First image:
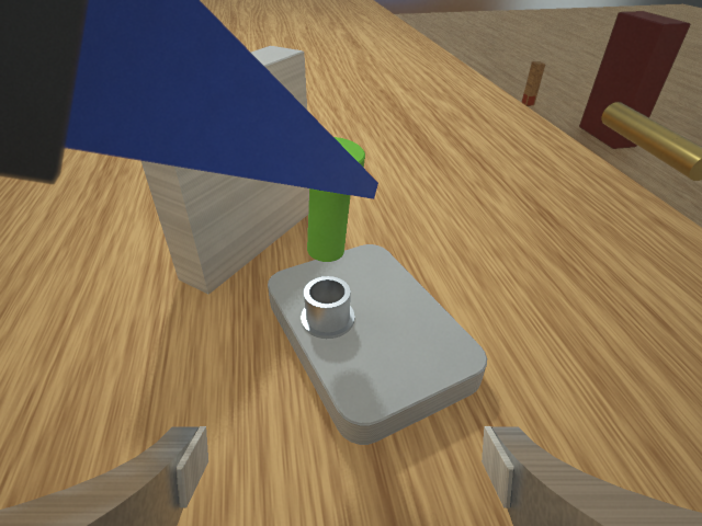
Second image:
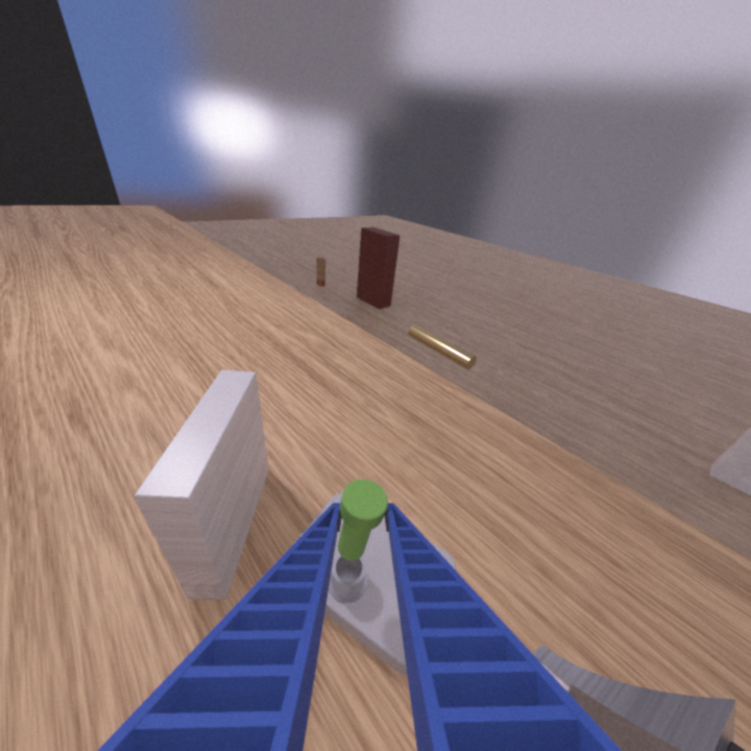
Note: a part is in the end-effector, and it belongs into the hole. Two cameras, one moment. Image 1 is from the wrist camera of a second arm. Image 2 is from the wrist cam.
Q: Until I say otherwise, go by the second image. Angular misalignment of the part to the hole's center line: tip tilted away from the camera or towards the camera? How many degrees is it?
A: Towards, 1 deg
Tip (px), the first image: [325, 249]
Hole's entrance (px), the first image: [327, 291]
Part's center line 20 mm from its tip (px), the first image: [329, 205]
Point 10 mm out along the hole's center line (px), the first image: [326, 272]
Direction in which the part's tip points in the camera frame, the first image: [-0.09, 0.74, 0.66]
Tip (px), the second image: [351, 546]
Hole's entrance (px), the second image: [349, 567]
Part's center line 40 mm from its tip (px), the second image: [365, 499]
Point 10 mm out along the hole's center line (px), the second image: [350, 557]
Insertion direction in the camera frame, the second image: [-0.10, 0.82, 0.56]
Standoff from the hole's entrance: 21.4 mm
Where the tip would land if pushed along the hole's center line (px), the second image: [349, 567]
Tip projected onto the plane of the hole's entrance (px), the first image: [327, 291]

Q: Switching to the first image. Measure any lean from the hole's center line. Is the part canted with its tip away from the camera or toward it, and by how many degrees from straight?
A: Tip away from the camera, 3°

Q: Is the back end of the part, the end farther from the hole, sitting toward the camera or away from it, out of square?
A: Toward the camera
